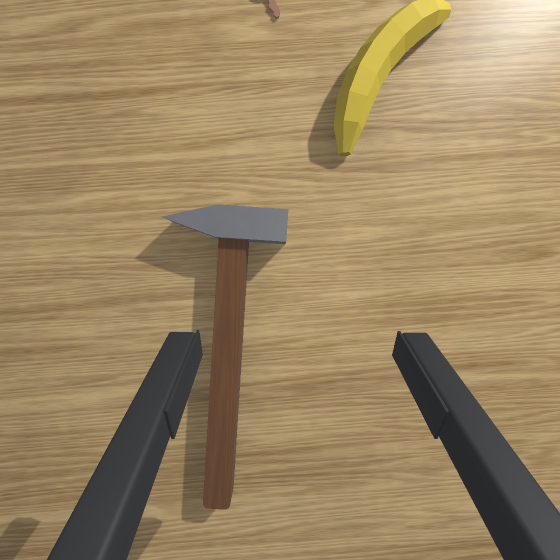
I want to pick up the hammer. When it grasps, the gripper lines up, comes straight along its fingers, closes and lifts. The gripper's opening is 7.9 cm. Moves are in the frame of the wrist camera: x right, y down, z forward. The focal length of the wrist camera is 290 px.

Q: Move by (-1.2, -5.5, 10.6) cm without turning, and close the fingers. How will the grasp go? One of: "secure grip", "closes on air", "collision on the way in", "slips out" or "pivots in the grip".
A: collision on the way in

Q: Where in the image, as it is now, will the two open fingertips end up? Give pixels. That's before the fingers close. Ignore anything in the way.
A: (222, 241) and (324, 242)

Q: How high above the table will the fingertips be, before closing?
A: 1.3 cm

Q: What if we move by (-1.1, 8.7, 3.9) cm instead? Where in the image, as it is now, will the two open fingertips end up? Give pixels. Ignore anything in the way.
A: (201, 486) and (346, 486)

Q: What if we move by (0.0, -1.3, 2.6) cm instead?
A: (215, 305) and (373, 306)
